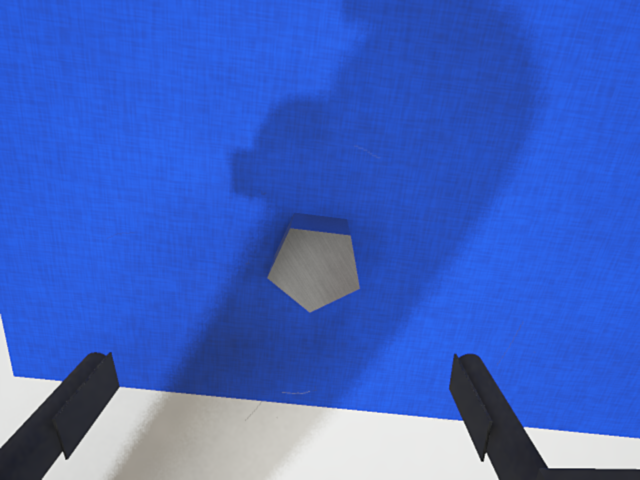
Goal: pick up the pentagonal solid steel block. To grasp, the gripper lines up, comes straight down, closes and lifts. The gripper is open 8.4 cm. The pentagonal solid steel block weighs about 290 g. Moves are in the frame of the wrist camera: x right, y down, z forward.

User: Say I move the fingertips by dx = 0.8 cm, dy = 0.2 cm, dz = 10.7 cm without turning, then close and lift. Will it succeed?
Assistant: No.

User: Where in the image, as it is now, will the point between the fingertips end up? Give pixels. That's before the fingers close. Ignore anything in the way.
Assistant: (317, 304)

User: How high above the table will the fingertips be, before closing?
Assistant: 1.6 cm

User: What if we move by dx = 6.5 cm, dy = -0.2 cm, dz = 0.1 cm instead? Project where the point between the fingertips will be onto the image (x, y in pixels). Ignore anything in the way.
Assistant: (539, 361)
